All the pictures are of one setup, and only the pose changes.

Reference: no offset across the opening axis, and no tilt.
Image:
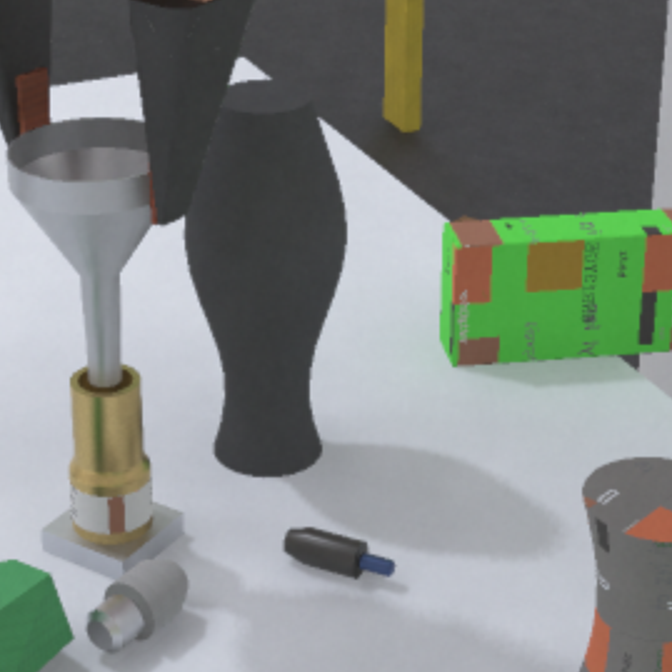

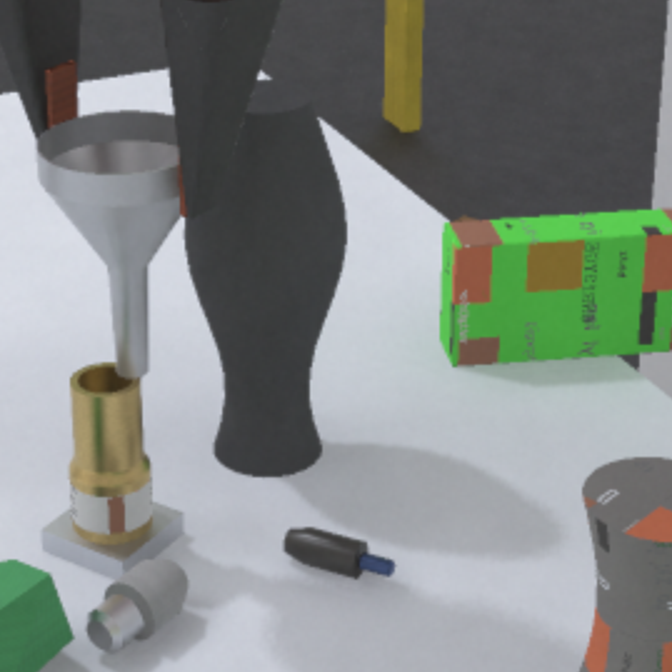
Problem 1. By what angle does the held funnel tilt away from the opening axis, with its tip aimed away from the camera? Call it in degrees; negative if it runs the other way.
0.0
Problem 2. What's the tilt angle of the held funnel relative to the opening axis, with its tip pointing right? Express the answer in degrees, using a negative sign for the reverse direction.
0.0
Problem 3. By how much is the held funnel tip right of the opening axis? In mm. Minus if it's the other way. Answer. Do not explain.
8.7
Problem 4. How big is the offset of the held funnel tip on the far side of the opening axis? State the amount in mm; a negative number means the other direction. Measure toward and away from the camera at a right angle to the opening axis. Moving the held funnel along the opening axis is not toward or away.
4.6
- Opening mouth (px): (105, 379)
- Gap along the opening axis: 0.1 mm

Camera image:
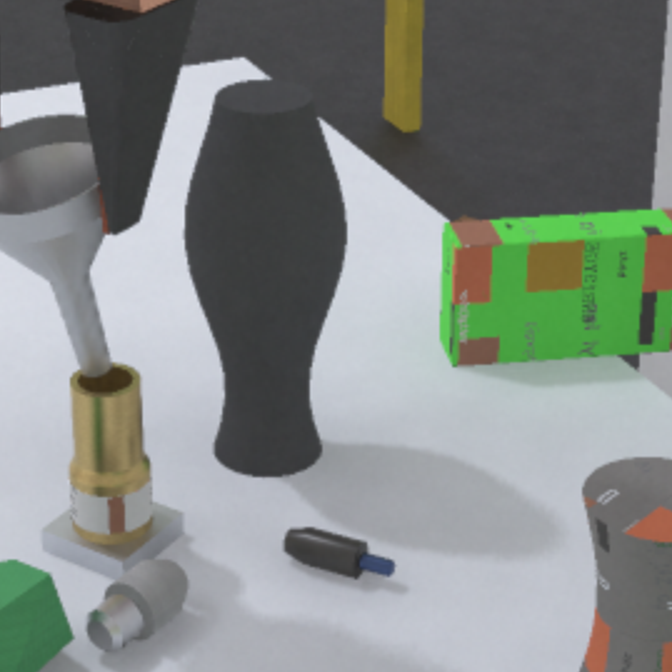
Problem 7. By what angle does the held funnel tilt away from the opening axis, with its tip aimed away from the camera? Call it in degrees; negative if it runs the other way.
9.8
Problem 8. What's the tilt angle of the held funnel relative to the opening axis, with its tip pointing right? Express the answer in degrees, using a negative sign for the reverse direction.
10.6
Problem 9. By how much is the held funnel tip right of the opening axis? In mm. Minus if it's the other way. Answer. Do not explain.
-2.6
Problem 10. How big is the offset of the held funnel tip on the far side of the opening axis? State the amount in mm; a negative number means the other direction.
3.1
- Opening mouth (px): (105, 379)
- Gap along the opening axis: 3.1 mm

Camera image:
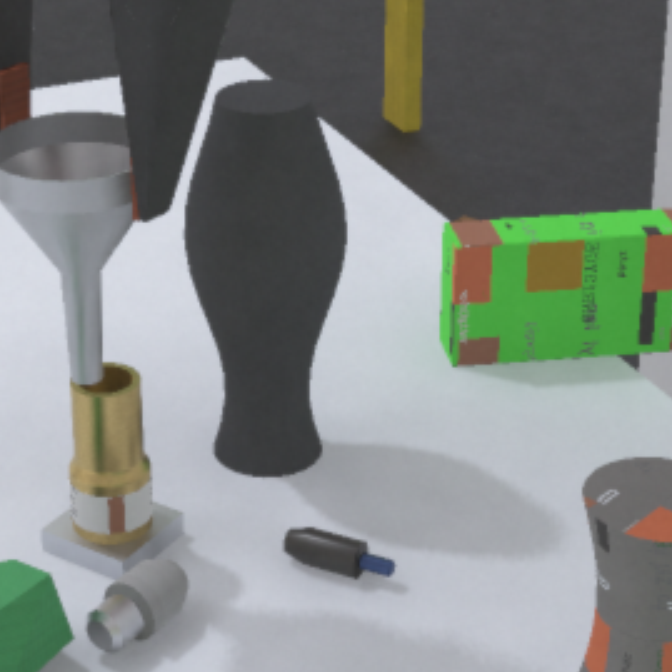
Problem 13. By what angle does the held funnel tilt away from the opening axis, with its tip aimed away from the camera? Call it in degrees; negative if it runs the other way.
1.4
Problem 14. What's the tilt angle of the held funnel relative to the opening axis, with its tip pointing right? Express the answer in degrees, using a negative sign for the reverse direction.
0.0
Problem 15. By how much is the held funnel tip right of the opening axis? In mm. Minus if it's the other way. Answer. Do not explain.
-5.7
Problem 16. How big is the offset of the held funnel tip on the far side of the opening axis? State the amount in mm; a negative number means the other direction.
-5.8
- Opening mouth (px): (105, 379)
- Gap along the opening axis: 4.7 mm

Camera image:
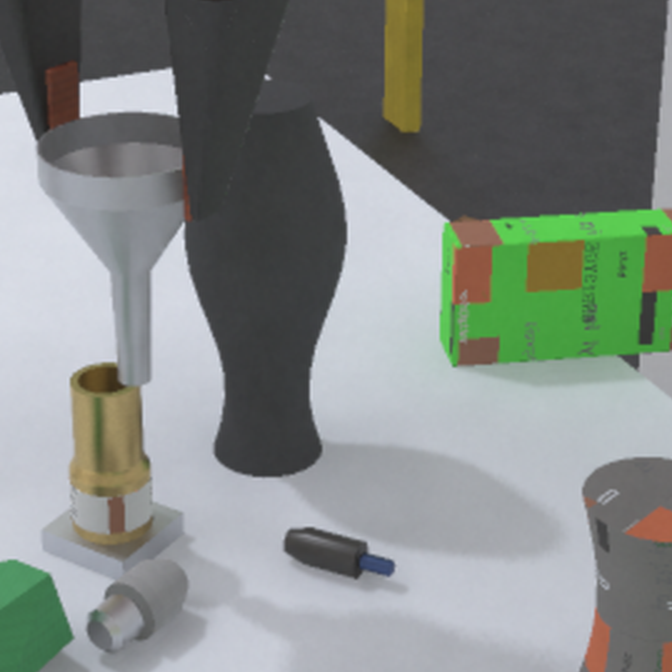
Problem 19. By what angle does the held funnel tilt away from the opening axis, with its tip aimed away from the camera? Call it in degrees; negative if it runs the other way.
0.0
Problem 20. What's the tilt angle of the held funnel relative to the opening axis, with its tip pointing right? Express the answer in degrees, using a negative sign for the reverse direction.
0.0
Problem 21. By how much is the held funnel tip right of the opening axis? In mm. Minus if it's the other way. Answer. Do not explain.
9.4
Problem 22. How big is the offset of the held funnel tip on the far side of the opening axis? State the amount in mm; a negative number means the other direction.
-8.5
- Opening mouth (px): (105, 379)
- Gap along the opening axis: 4.7 mm
